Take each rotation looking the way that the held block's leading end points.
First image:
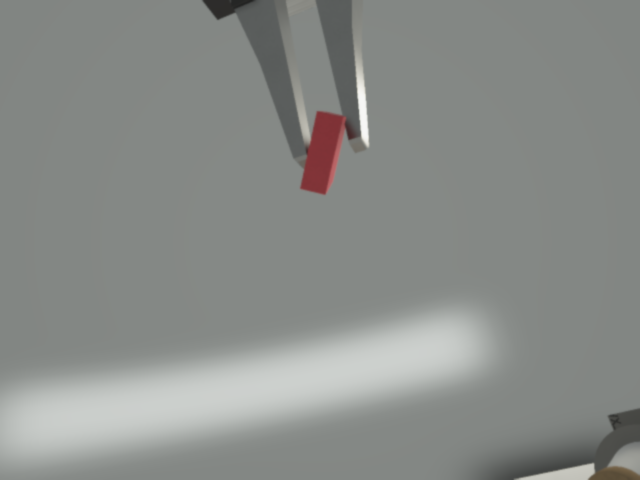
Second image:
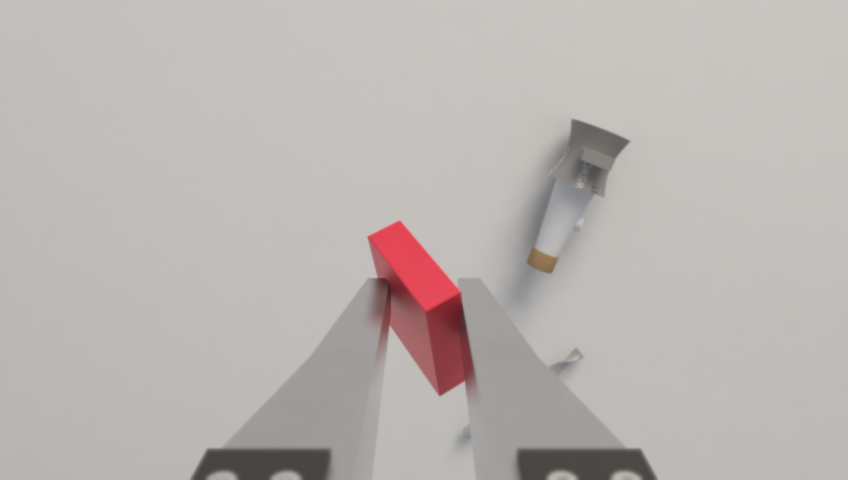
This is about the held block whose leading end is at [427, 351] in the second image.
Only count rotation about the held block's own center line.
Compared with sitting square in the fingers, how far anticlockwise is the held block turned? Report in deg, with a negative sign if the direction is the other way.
31
